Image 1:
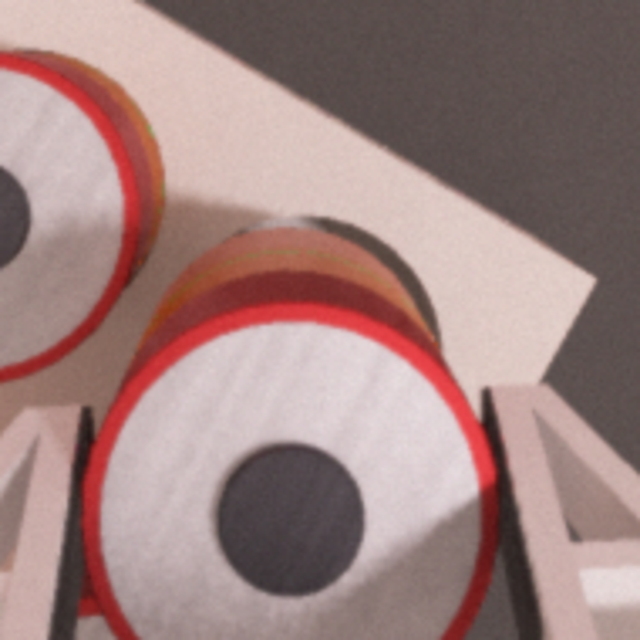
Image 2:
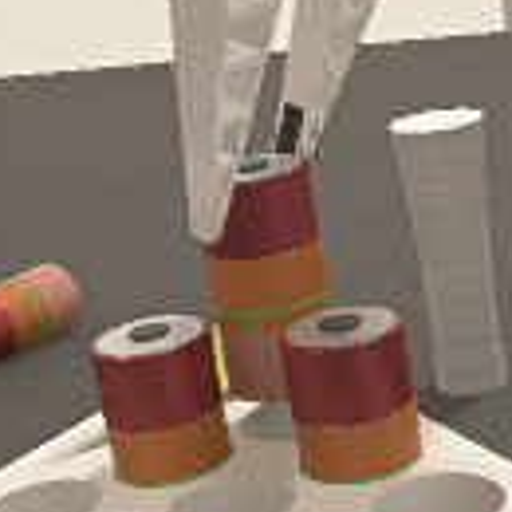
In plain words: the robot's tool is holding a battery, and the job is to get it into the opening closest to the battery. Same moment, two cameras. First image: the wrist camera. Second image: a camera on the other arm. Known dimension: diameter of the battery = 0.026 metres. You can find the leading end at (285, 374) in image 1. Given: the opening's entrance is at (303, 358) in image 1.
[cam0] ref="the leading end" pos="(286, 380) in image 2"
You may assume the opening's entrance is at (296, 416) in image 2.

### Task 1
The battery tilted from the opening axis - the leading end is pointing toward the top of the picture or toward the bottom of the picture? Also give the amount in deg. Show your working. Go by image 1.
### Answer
Leading end at (285, 374)
50 mm back along its center line: (291, 516)
If it were straight, that would be at (291, 516)
The difference has a component of 0.0 px toward the top of the picture
At about 16.76 px/mm, that's 0.0 / 16.76 = 0.0 mm
Its rear end leans asin(0.0 / 50) = 0° that way
Answer: 0°
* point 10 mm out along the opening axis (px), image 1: (304, 376)
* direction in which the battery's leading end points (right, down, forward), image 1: [-0.03, 0.09, 1.00]
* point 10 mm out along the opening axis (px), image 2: (289, 375)
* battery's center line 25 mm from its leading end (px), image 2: (268, 276)
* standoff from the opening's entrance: 9.5 mm
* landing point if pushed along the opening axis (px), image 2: (292, 419)
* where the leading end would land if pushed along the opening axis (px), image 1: (285, 357)
